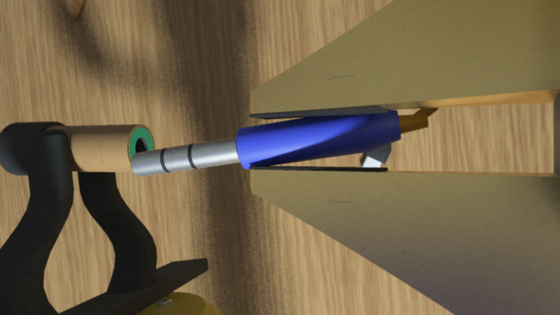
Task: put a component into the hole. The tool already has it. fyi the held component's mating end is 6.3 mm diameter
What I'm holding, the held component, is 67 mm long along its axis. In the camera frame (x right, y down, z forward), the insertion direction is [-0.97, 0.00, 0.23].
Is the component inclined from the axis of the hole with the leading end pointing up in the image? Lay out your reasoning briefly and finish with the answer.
Leading end at (135, 165)
50 mm back along its center line: (325, 136)
If it were straight, that would be at (327, 166)
The difference has a component of 30.2 px up in the image
At about 4.32 px/mm, that's 30.2 / 4.32 = 7.0 mm
Its rear end leans asin(7.0 / 50) = 8° that way, so its leading end points down in the image
Final answer: No

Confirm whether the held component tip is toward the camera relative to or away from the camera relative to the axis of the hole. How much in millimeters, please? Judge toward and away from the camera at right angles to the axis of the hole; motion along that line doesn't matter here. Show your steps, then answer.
Leading end at (135, 165), hole at (141, 148)
Gap along the axis ≈ 8.8 mm
Pushed straight in, it lands at (106, 165)
Its miss has a component of 35.2 px toward the camera
Scale that way ≈ 2.17 px/mm
Offset = 35.2 / 2.17 = 16.2 mm
Final answer: Toward, 16.2 mm

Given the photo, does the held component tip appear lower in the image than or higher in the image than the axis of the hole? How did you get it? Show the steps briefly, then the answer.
Leading end at (135, 165), hole at (141, 148)
Gap along the axis ≈ 8.8 mm
Pushed straight in, it lands at (106, 165)
Its miss has a component of 16.6 px down in the image
Scale that way ≈ 3.49 px/mm
Offset = 16.6 / 3.49 = 4.8 mm
Final answer: Lower
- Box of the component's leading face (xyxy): [130, 156, 140, 173]
